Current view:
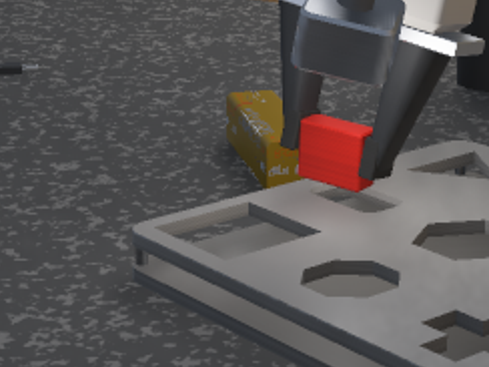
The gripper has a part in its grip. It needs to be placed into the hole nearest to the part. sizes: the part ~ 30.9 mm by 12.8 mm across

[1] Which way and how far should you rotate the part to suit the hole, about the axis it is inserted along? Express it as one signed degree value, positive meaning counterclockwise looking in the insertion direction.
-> -15°

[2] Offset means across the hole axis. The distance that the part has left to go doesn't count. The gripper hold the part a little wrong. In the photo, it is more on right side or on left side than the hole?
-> Left side

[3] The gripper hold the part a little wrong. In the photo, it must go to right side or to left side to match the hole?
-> Right side

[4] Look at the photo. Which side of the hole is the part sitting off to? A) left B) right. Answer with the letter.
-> A

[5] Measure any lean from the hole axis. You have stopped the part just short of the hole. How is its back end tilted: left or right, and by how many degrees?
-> Right, 3°
